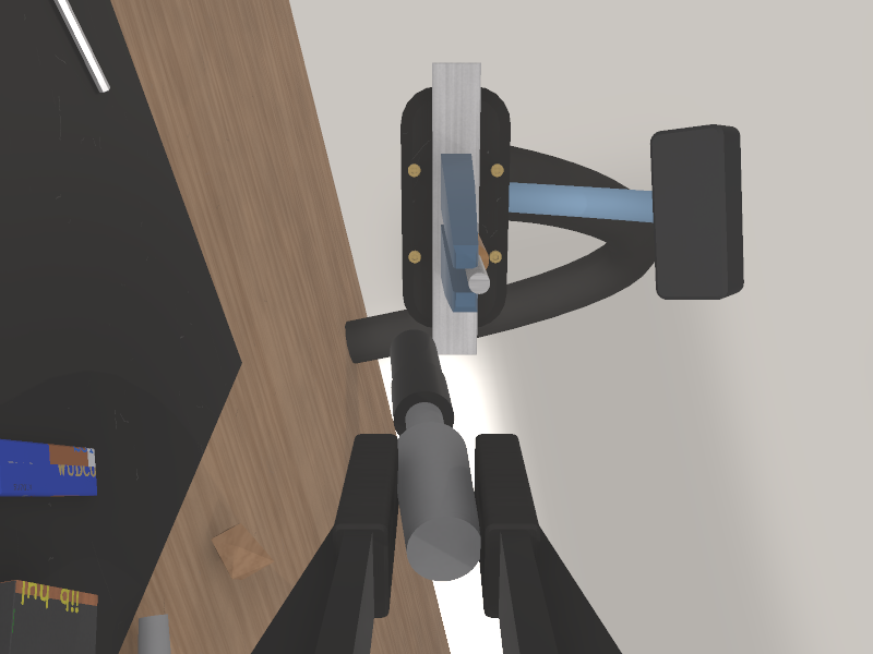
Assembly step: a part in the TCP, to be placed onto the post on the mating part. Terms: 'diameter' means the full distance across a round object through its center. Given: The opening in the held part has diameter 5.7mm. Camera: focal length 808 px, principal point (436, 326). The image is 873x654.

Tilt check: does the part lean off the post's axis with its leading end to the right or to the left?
Left

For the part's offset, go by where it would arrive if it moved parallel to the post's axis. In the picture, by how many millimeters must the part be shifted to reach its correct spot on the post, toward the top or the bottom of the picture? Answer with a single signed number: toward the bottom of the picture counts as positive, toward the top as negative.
-15 mm

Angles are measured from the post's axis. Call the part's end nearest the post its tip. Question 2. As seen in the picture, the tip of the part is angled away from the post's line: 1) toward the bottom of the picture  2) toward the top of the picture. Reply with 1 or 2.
2
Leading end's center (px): (413, 351)
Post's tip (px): (479, 283)
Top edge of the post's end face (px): (479, 272)
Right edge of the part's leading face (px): (436, 350)
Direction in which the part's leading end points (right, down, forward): [-0.08, -0.33, 0.94]
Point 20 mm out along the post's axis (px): (484, 299)
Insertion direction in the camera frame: [0.00, -0.22, 0.97]
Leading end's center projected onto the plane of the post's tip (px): (414, 341)
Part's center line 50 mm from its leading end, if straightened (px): (405, 422)
